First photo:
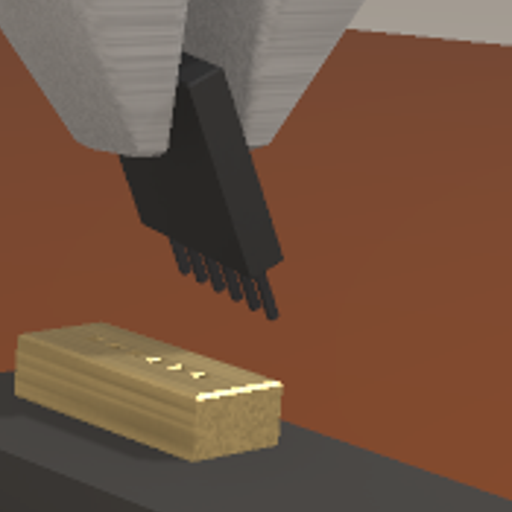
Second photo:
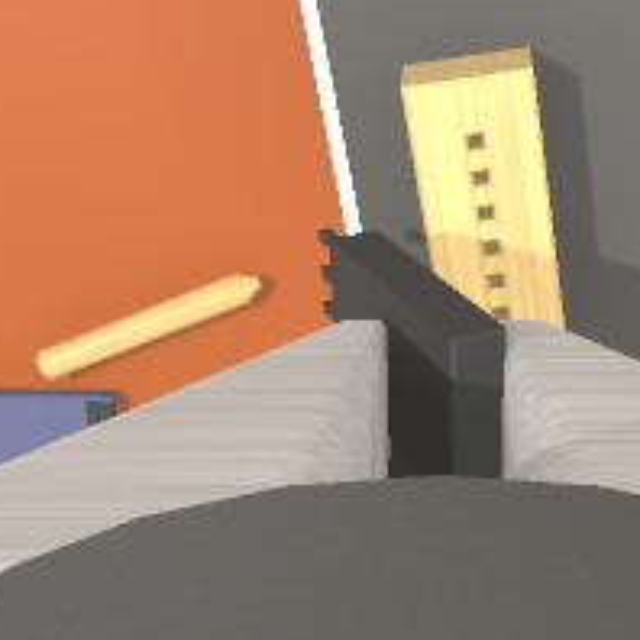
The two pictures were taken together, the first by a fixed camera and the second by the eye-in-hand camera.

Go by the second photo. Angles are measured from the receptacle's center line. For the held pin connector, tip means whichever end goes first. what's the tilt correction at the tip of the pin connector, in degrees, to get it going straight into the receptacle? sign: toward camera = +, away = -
+7°

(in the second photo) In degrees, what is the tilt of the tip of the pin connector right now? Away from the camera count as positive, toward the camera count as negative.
+7°

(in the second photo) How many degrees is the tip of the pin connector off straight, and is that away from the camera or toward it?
7°, away from the camera

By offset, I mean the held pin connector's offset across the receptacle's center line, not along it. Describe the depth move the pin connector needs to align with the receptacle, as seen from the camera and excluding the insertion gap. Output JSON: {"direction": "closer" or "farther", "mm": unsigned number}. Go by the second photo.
{"direction": "closer", "mm": 8.9}

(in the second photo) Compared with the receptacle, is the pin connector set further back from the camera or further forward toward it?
Further back

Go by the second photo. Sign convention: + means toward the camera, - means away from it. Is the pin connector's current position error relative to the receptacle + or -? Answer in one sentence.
The error is -.

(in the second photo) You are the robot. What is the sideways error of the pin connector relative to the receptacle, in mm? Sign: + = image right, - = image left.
-14.2 mm

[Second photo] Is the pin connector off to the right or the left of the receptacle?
It's off to the left.

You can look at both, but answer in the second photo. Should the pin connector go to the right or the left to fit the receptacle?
It should go to the right.

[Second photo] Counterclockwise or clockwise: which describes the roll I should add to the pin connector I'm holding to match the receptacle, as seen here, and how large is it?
Counterclockwise, 9°.

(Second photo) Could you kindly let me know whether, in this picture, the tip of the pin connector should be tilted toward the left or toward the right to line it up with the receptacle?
The tip should be tilted toward the right.

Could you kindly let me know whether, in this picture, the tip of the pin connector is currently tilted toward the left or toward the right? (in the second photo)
The tip is tilted toward the left.

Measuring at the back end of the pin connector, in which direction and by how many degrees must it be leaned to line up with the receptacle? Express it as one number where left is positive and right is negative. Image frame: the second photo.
+26°
